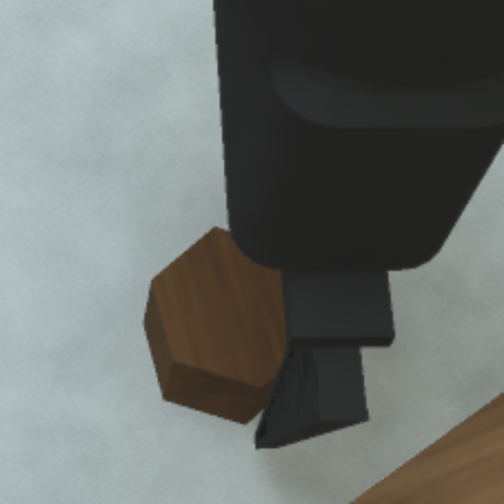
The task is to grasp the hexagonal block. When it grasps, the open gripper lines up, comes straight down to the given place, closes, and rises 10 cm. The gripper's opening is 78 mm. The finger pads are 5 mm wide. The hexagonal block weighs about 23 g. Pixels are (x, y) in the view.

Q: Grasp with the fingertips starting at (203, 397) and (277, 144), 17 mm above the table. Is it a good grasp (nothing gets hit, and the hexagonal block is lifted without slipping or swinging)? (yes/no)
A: yes
